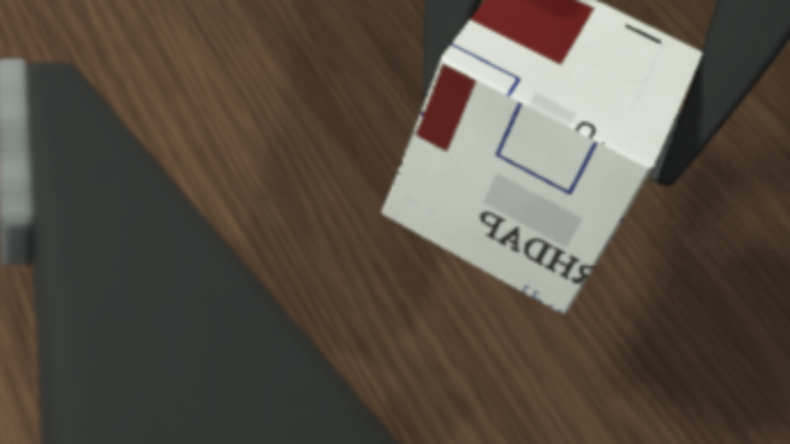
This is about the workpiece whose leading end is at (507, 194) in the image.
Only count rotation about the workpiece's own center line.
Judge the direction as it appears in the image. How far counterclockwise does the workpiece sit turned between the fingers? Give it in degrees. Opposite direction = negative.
-13
